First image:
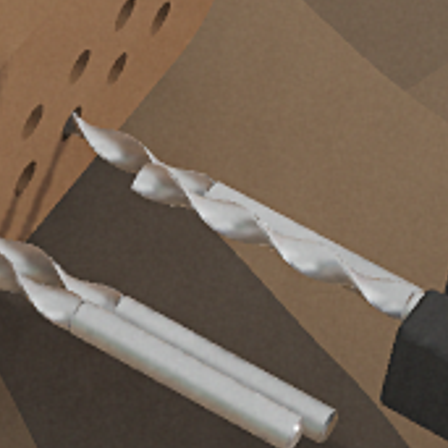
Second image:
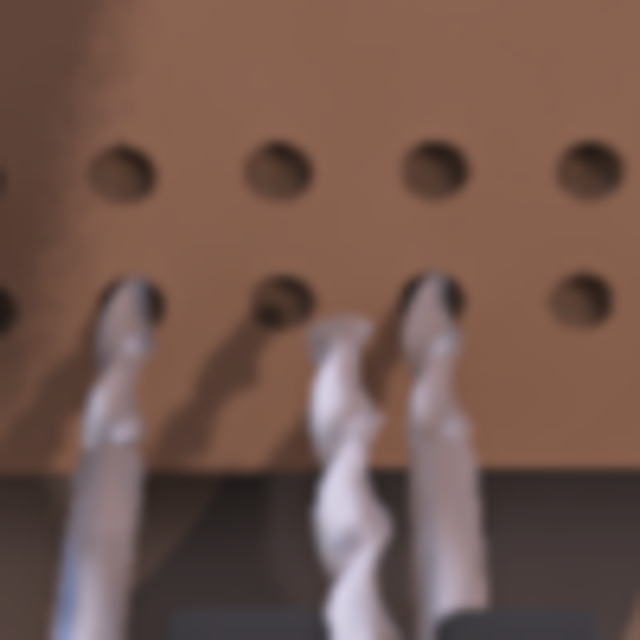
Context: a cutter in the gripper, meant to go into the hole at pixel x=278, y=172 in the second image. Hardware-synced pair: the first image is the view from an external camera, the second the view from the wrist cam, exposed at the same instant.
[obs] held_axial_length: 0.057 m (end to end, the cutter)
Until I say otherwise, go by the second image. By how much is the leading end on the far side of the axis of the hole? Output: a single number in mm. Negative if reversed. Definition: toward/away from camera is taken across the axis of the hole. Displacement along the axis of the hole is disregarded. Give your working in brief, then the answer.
The second image: leading end at [338, 330], hole at [278, 172]
The first image: leading end at [140, 175], hole at [32, 122]
Let g be the gap along the axis, d the offset away from the second image's camera, and s the offset to the right in the second image
s ≈ 3.9 mm
In the second image it looks 9.1 mm out along the axis: 0.48 g + 0.88 d - 0.03 s = 9.1
In the first image it looks 12.8 mm out along the axis: 0.96 g + 0.22 d + 0.18 s = 12.8
Solving: g = 11.7 mm, d = 4.1 mm
=> 4.1
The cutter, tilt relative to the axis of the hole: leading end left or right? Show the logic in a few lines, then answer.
Leading end at [338, 330]
20 mm back along its center line: [355, 540]
If it were straight, that would be at [338, 540]
The difference has a component of 16.9 px right
At about 19.54 px/mm, that's 16.9 / 19.54 = 0.9 mm
Its rear end leans asin(0.9 / 20) = 3° that way, so its leading end points left
=> Left
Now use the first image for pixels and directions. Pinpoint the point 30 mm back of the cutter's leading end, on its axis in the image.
[394, 299]
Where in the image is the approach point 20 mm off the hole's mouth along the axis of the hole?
[194, 208]
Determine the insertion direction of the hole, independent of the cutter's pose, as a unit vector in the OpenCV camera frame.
[-0.81, -0.44, 0.38]
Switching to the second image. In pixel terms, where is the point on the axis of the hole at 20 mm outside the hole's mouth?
[269, 348]
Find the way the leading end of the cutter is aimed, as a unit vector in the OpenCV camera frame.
[-0.06, -0.71, 0.70]
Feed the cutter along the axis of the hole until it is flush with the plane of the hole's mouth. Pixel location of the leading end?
[339, 230]
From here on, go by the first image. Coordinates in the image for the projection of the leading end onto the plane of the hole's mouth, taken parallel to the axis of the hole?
[47, 126]
